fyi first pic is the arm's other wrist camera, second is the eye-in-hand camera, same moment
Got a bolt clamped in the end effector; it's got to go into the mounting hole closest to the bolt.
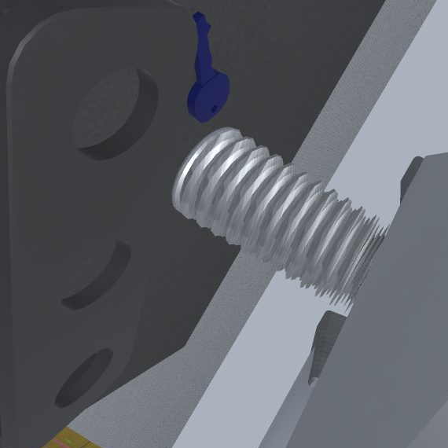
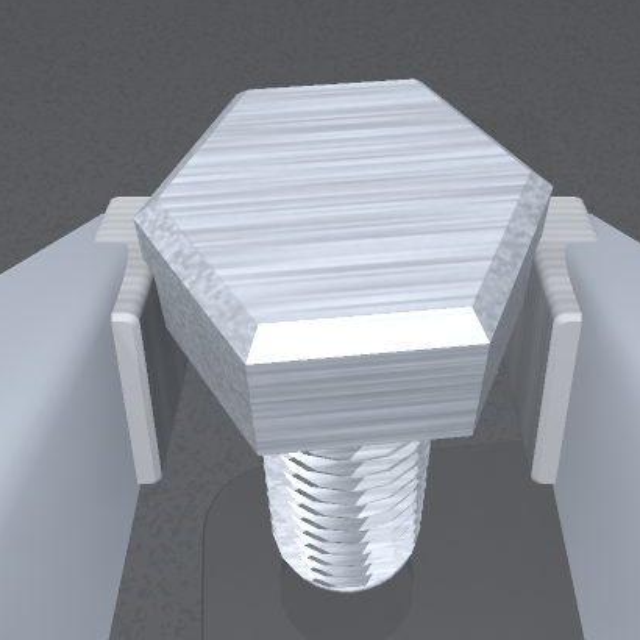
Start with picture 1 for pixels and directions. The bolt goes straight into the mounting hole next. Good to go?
Yes. It's lined up and straight, so push it straight in.
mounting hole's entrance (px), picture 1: [119, 115]
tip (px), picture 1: [205, 168]
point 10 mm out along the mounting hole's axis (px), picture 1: [162, 142]
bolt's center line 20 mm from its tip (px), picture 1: [293, 222]
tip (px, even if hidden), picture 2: [346, 520]
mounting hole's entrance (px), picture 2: [346, 579]
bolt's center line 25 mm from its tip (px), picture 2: [346, 421]
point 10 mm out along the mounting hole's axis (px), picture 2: [346, 550]
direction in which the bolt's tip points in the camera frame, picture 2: [0.00, 0.71, 0.71]
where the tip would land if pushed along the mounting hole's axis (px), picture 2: [346, 579]
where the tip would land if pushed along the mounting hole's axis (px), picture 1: [118, 115]
